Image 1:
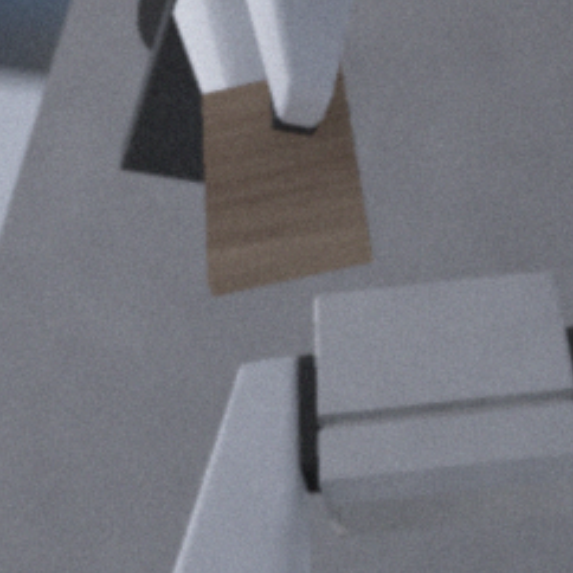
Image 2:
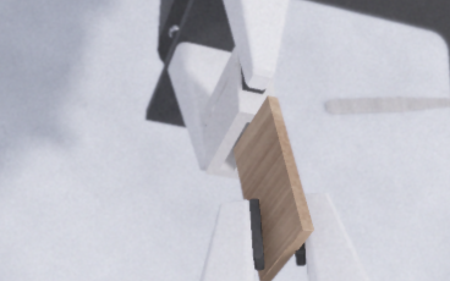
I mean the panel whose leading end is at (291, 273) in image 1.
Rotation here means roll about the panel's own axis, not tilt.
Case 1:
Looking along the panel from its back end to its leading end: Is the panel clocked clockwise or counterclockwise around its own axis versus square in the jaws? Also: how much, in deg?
Clockwise, 30°
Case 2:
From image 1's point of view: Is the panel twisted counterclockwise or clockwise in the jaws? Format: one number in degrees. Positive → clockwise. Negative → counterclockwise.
-30
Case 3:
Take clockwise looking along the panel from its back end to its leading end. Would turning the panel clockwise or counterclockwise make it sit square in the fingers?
Counterclockwise
